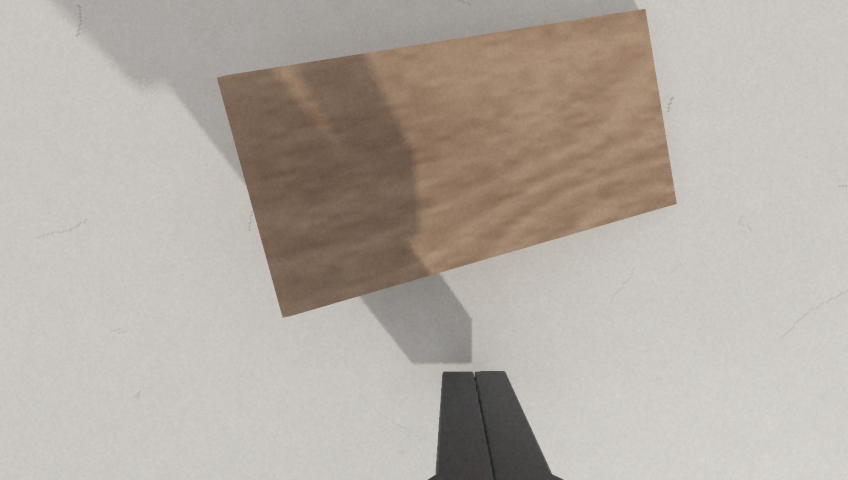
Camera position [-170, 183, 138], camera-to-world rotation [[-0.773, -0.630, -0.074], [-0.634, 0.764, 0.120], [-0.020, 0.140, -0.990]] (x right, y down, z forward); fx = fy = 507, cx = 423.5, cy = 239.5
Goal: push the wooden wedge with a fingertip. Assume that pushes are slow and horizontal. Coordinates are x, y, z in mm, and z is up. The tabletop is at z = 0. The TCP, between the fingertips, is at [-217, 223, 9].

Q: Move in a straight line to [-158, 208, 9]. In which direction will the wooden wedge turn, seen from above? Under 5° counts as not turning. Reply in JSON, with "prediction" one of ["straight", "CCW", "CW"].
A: {"prediction": "CW"}

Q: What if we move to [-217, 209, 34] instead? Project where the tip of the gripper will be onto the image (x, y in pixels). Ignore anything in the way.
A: [525, 398]

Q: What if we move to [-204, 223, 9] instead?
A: [437, 365]
